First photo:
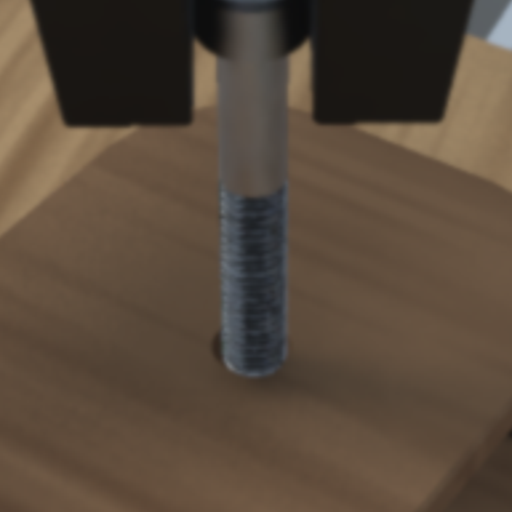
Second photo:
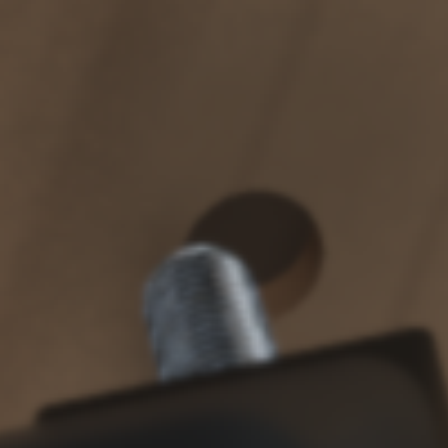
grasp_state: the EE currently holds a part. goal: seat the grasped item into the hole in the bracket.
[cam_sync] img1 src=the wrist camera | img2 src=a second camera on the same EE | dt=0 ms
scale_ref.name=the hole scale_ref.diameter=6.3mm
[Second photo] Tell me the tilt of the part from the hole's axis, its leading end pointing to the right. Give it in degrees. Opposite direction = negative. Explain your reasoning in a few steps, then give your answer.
Leading end at [198, 295]
10 mm back along its center line: [232, 414]
If it were straight, that would be at [232, 414]
The difference has a component of 0.0 px to the right
At about 25.13 px/mm, that's 0.0 / 25.13 = 0.0 mm
Its tail end leans asin(0.0 / 10) = 0° that way
Final answer: 0

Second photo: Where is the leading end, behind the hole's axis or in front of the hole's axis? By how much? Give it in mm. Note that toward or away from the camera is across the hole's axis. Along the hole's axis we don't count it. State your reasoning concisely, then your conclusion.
The second photo: leading end at [198, 295], hole at [252, 258]
The first photo: leading end at [254, 356], hole at [251, 345]
Let g be the gap along the axis, d the offset away from the second photo's camera, and s the offset to the right in the second photo
s ≈ -2.7 mm
In the second photo it looks 0.7 mm out along the axis: 0.47 g + 0.88 d + 0.02 s = 0.7
In the first photo it looks -0.8 mm out along the axis: 0.73 g + 0.02 d + 0.68 s = -0.8
Solving: g = 1.4 mm, d = 0.1 mm
Final answer: behind, 0.1 mm
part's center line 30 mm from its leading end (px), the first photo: [252, 22]
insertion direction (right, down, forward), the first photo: [0.02, 0.69, 0.72]
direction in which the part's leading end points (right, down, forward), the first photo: [0.02, 0.69, 0.72]
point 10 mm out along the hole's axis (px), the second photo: [290, 371]
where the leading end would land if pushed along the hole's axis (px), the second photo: [194, 280]
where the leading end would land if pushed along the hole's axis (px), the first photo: [254, 369]

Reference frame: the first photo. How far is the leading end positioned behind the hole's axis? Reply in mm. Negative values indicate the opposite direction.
-2.7

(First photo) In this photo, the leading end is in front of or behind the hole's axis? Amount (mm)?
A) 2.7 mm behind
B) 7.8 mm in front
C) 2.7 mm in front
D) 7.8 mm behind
C
